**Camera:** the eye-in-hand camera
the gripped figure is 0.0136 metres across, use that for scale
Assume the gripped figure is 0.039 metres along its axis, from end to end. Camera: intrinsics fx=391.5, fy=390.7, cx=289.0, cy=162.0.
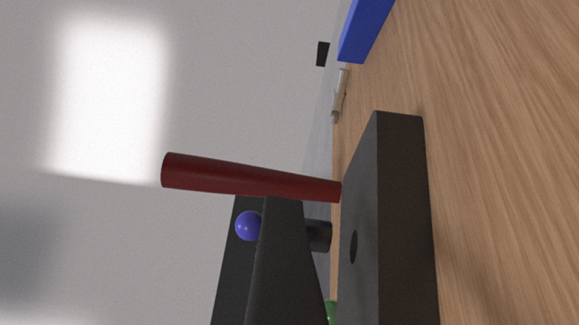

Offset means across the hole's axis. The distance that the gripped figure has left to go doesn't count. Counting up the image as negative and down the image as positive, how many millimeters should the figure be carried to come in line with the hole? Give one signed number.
+2.4 mm

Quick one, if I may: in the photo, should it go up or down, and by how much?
Down, 2.4 mm

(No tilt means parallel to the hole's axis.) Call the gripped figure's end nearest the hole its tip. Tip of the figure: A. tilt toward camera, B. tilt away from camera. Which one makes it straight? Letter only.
A

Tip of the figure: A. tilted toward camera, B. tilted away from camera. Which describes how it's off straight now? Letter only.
B
